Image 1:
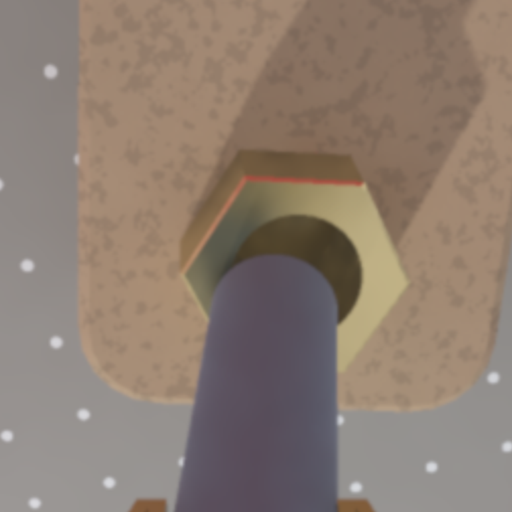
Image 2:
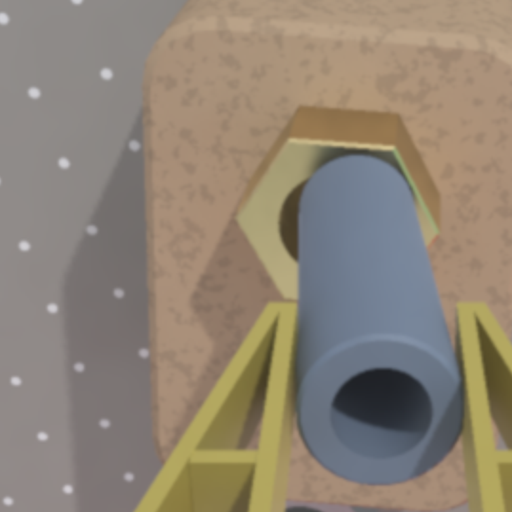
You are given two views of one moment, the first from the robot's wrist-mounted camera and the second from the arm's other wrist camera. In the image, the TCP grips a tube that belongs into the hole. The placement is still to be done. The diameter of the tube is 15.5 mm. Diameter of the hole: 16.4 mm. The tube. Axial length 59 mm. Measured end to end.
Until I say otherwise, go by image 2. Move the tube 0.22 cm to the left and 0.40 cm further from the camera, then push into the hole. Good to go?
Not yet. Tilt the tube's back end 4.9 deg to the left and 7.0 deg further from the camera, pivoting on its leading end. Then make that move, and push it straight in.
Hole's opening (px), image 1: (296, 279)
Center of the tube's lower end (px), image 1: (274, 313)
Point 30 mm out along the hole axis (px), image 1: (321, 374)
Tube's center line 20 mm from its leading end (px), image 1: (267, 393)
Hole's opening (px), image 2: (337, 226)
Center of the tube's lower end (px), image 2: (356, 210)
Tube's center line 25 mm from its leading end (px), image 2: (364, 277)
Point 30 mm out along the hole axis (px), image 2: (316, 334)
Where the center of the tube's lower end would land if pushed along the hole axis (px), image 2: (357, 204)
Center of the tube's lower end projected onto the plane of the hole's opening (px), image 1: (272, 306)

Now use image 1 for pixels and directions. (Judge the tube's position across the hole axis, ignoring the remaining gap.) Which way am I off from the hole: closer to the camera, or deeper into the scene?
Deeper into the scene.

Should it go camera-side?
Yes.
